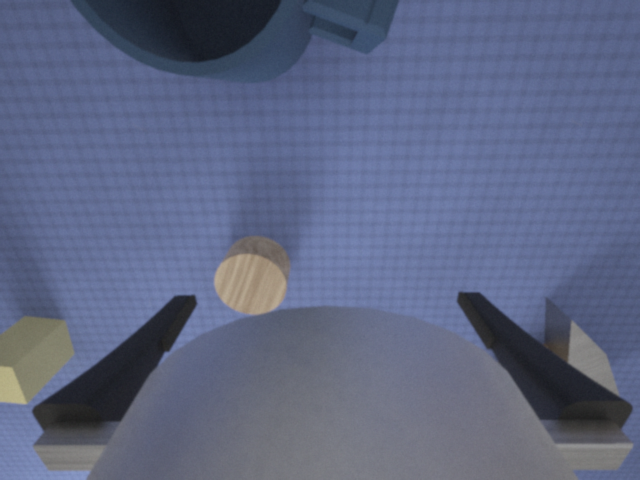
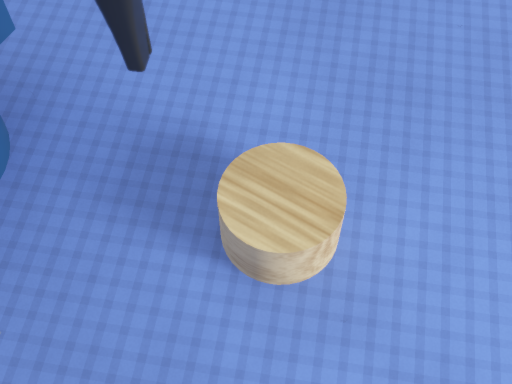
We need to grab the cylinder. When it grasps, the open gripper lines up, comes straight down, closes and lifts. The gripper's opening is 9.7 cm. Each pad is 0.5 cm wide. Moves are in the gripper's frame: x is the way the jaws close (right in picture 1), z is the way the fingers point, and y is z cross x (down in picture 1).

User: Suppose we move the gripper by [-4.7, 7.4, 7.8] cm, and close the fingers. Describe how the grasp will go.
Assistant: The fingers miss it, and close on air.

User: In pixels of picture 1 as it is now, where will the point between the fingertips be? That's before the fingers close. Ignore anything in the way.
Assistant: [259, 318]

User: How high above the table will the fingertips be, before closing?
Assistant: 1.3 cm

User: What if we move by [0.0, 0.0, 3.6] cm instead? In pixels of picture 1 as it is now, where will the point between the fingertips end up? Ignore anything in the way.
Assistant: [325, 252]

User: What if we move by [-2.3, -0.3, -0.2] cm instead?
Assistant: [262, 294]

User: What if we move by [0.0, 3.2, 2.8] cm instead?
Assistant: [326, 316]

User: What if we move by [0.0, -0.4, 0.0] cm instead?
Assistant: [325, 289]

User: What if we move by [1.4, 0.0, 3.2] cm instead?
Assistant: [355, 255]

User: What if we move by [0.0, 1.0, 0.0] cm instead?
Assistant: [326, 318]
